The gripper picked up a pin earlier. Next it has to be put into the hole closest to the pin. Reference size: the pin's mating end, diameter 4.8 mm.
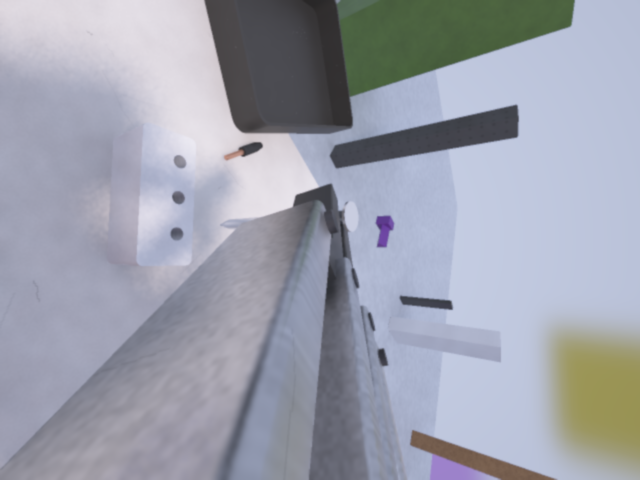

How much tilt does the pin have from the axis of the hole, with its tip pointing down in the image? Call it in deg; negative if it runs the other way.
0
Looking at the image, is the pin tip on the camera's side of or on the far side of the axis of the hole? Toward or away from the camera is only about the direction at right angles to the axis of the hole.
far side
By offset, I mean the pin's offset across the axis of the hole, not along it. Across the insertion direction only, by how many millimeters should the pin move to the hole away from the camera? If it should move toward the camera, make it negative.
-5 mm
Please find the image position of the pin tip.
[220, 224]
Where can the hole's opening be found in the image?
[176, 233]
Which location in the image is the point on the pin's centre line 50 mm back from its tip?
[305, 219]
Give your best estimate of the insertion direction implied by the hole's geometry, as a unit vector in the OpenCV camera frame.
[-0.84, 0.01, 0.54]
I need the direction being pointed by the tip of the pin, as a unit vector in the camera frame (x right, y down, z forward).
[-0.84, 0.01, 0.54]
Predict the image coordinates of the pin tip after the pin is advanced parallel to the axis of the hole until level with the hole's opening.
[186, 227]
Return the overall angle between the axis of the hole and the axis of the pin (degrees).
0 degrees
